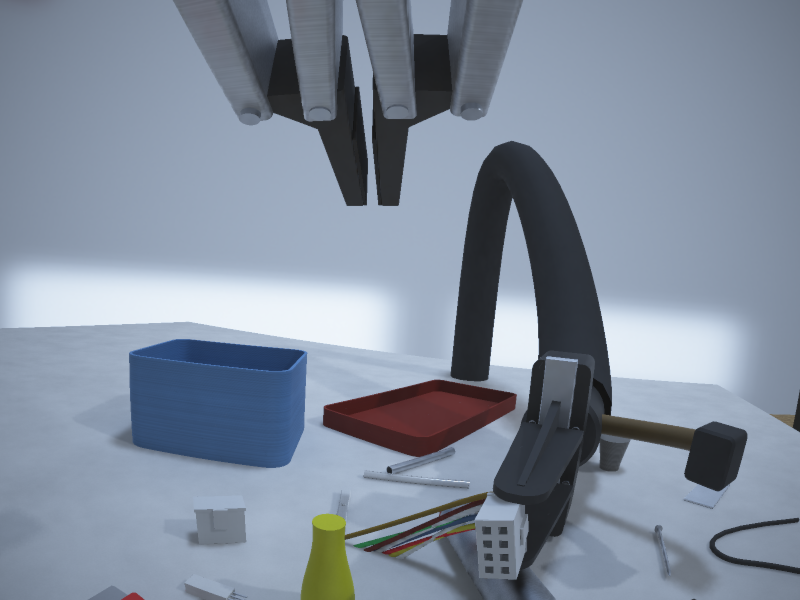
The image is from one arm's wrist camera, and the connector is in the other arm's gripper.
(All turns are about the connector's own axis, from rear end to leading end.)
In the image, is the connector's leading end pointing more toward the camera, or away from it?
toward
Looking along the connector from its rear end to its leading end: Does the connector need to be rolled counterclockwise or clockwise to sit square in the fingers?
counterclockwise
